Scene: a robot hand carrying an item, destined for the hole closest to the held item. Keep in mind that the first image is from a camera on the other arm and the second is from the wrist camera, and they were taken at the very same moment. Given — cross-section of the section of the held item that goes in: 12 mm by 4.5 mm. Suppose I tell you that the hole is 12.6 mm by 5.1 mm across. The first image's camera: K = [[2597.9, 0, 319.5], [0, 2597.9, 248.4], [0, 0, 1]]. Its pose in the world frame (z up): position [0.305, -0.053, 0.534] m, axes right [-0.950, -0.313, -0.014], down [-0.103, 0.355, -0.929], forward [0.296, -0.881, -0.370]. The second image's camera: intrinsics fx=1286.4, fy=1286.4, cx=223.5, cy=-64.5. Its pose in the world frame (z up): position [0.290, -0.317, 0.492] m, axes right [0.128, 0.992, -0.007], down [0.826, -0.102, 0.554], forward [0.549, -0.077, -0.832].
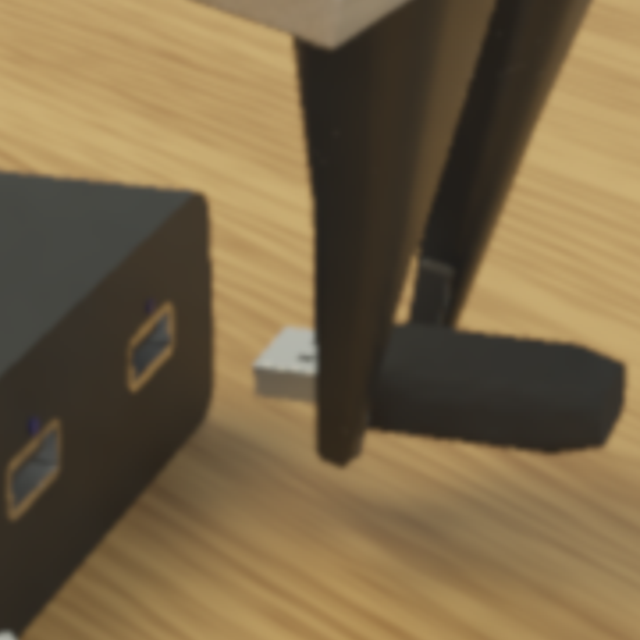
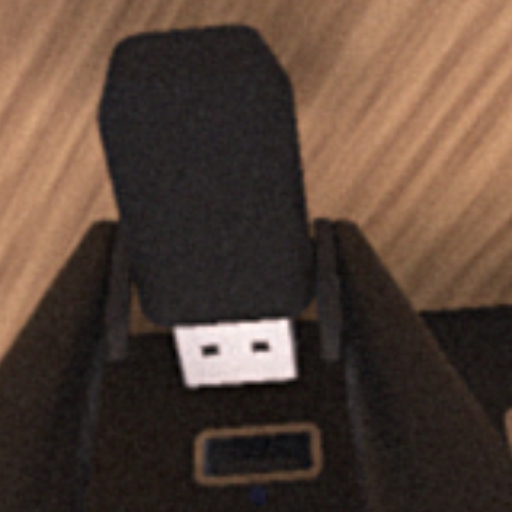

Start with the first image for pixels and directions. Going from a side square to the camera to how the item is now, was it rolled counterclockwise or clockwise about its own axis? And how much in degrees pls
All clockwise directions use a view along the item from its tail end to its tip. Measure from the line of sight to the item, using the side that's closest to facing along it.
Counterclockwise, 26°
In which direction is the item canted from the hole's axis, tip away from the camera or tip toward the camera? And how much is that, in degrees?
0°
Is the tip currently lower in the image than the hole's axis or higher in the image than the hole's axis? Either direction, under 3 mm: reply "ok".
ok
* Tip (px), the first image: [269, 361]
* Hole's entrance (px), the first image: [150, 346]
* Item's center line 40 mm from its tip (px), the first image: [584, 400]
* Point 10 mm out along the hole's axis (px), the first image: [225, 355]
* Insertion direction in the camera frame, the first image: [-0.95, -0.10, 0.30]
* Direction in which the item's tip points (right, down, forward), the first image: [-0.95, -0.11, 0.30]
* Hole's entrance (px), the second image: [257, 454]
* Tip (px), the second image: [241, 365]
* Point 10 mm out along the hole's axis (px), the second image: [247, 399]
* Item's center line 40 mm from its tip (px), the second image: [191, 83]
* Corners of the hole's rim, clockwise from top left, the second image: [203, 438], [311, 430], [313, 470], [202, 478]
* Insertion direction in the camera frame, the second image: [0.13, 0.83, 0.55]
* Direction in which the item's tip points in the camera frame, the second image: [0.12, 0.83, 0.55]
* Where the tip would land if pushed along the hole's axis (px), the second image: [258, 454]
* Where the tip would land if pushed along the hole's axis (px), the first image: [150, 346]
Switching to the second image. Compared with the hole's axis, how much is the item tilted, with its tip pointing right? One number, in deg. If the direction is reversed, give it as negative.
0
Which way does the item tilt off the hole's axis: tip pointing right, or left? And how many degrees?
0°
